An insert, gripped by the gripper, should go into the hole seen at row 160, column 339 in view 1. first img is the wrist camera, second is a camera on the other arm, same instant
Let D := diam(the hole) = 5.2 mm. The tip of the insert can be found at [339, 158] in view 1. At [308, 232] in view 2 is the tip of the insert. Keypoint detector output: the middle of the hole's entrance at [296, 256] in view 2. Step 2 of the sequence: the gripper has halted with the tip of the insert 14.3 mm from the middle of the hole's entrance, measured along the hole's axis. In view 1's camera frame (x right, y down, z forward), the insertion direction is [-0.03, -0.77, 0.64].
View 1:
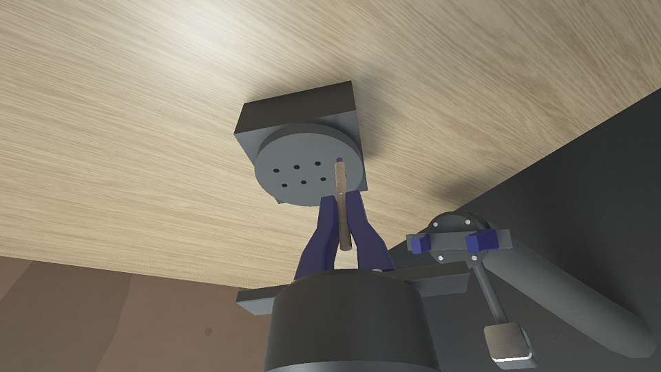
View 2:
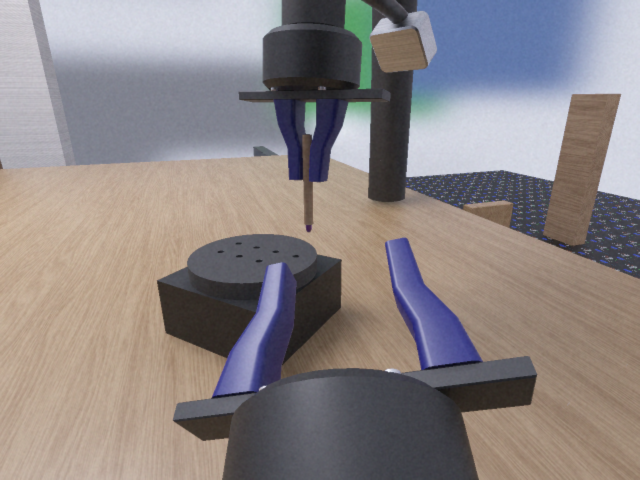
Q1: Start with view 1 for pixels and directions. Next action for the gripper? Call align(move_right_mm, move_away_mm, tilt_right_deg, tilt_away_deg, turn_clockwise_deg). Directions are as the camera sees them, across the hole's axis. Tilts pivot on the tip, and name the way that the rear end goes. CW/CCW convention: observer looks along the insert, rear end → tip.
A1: align(0.1, 15.5, 0, 0, 0)
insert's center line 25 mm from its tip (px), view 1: [341, 184]
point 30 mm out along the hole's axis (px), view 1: [341, 188]
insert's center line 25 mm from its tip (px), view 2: [308, 199]
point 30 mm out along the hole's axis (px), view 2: [294, 216]
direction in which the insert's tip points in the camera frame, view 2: [0.01, 0.94, 0.34]
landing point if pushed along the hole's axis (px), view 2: [309, 249]
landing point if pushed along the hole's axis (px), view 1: [338, 145]
